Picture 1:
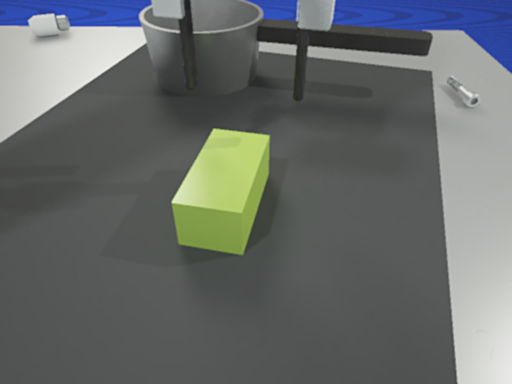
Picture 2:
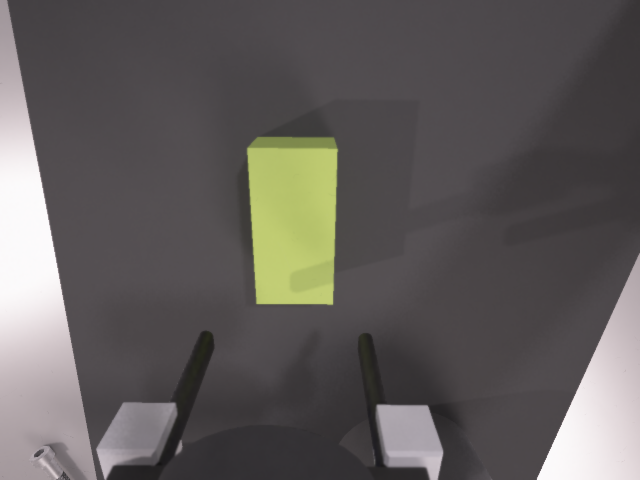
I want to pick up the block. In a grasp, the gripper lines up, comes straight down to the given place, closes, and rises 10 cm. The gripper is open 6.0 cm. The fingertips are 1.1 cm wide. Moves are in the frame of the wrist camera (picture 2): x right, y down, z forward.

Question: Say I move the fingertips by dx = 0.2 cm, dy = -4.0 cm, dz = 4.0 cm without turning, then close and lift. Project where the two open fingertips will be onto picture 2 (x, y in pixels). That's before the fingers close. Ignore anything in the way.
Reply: (239, 243) and (355, 245)

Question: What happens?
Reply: It's held firmly, and lifts cleanly.

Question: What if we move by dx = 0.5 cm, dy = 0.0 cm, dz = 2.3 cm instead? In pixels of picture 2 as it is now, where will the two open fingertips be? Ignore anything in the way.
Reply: (238, 327) and (363, 329)

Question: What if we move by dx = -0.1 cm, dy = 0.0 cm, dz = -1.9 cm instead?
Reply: (198, 353) and (361, 355)
